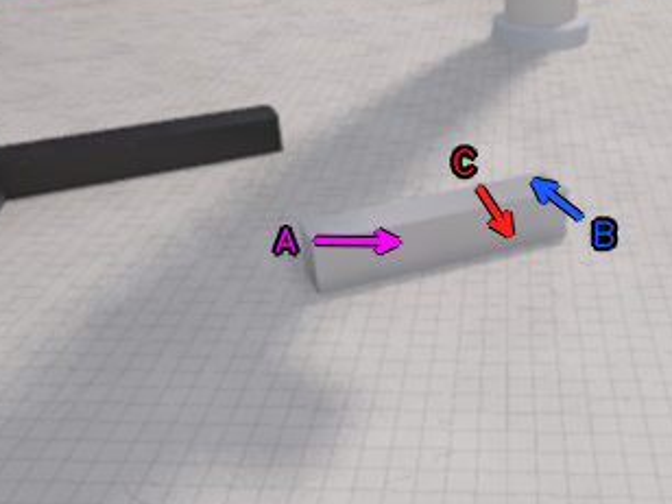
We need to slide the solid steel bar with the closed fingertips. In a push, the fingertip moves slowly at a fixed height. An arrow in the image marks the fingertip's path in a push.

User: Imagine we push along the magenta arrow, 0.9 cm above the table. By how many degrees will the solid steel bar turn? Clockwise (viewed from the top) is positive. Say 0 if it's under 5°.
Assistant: -12
